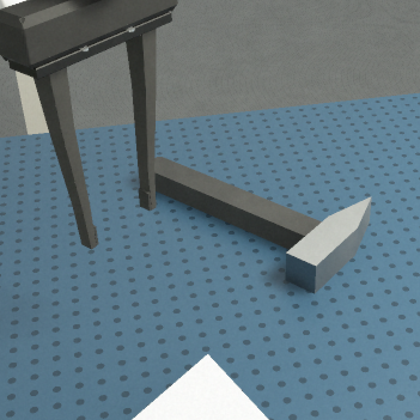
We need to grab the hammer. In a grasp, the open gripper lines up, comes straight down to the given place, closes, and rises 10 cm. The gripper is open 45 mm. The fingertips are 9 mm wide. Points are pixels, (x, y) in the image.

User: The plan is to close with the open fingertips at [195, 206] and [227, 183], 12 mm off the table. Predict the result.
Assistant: It swings in the fingers, since they grip too far from its center of mass.
